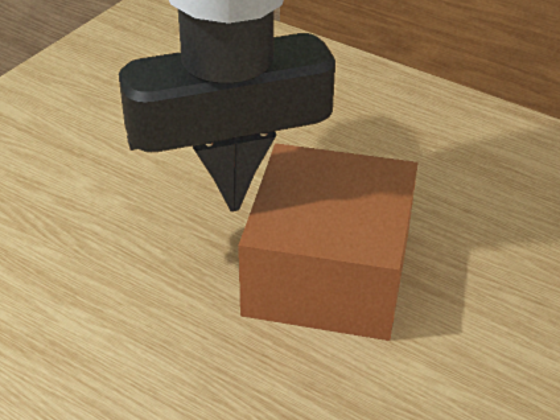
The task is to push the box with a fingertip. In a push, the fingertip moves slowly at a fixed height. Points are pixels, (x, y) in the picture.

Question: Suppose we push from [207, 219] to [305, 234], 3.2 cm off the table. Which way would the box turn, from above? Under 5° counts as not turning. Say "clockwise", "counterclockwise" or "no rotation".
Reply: no rotation
